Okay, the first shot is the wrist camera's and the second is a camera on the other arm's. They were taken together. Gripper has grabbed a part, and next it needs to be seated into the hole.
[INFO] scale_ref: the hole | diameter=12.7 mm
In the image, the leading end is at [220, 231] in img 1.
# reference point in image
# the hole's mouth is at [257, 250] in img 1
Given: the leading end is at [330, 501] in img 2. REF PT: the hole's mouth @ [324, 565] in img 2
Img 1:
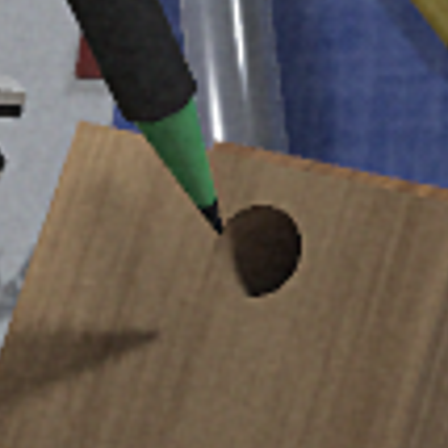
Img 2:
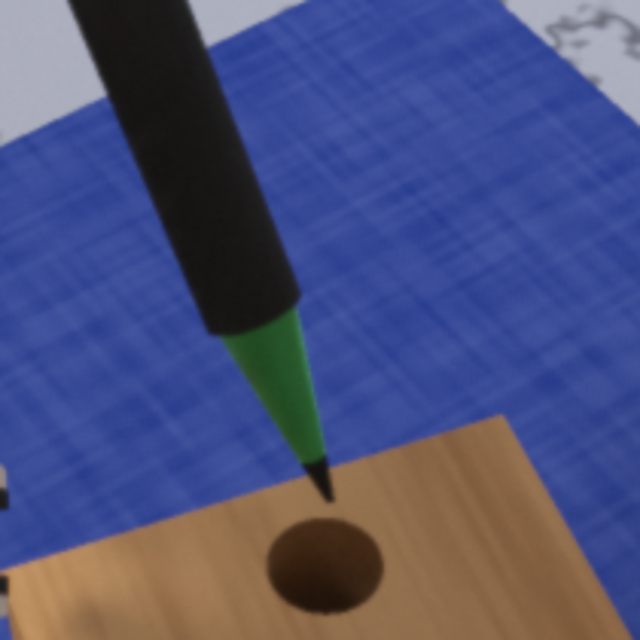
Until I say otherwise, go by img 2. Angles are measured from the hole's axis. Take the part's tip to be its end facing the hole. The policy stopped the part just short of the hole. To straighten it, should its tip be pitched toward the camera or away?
Its tip should be pitched away from the camera.
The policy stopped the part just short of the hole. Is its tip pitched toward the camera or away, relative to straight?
Its tip is pitched toward the camera.
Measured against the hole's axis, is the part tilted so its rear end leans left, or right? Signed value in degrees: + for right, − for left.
-23
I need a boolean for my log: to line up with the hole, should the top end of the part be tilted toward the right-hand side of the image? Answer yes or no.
yes
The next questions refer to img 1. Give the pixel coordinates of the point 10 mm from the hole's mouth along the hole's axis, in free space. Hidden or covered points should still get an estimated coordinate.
[227, 232]
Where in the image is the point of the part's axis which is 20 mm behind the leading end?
[163, 109]
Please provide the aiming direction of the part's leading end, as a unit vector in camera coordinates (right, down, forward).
[0.33, 0.84, 0.43]
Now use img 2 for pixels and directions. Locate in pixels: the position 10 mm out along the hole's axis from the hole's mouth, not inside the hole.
[328, 510]
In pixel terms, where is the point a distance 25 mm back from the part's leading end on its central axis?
[241, 280]
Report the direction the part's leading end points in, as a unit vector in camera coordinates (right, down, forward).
[0.36, 0.77, 0.53]
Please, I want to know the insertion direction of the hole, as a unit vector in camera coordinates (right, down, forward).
[0.01, 0.49, 0.87]
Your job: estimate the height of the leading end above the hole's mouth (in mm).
12
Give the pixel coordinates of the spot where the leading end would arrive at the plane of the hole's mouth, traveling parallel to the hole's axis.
[326, 568]
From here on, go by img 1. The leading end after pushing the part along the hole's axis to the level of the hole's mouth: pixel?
[256, 253]
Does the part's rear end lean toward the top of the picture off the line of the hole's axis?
Yes
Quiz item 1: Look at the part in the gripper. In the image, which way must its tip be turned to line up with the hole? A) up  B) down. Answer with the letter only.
A
